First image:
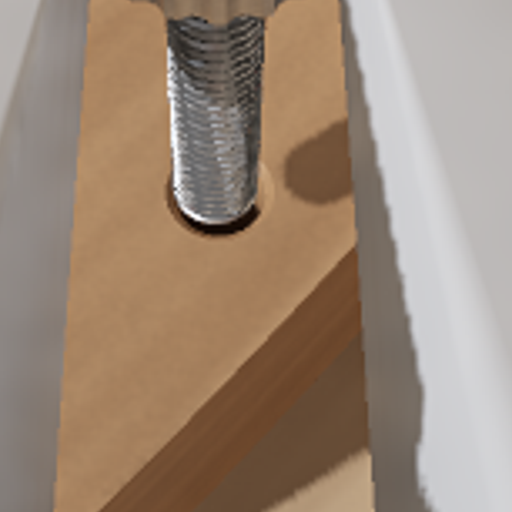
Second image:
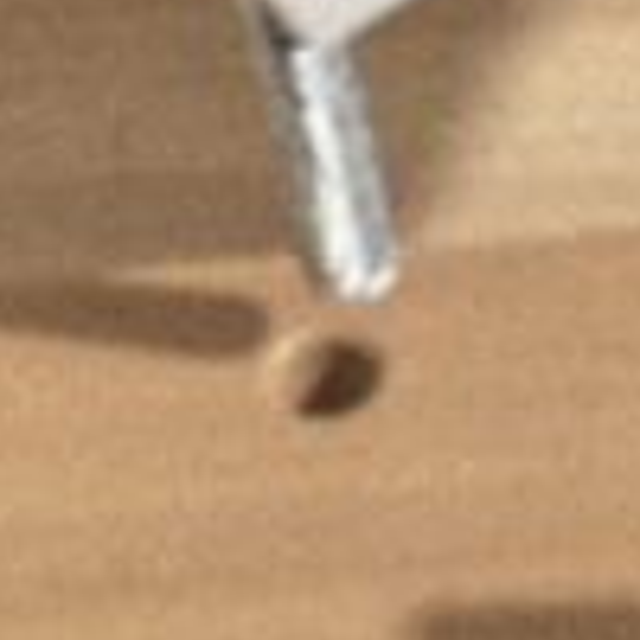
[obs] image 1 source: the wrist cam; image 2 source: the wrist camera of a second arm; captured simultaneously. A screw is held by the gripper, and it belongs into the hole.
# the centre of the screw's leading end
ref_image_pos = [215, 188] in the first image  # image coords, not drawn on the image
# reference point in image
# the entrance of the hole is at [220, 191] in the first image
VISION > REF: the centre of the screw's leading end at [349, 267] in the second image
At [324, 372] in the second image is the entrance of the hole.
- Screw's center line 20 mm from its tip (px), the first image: [215, 33]
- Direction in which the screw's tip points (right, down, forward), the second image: [0.05, 0.51, 0.86]
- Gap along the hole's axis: 7.0 mm
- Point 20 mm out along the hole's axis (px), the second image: [266, 136]
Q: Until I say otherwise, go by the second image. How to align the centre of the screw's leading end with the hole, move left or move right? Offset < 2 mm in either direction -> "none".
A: Left
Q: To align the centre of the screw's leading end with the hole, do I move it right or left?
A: Left
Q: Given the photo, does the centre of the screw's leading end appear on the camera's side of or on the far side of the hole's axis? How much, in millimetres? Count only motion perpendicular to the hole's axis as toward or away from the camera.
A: Far side, 1.5 mm
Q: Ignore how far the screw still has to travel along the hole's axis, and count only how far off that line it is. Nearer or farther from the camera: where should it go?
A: nearer
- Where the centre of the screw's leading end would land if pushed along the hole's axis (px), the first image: [215, 231]
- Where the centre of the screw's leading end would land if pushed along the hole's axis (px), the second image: [367, 345]
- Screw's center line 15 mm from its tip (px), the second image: [308, 82]
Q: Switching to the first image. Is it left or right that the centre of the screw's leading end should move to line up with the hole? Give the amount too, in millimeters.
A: Right, 0.3 mm
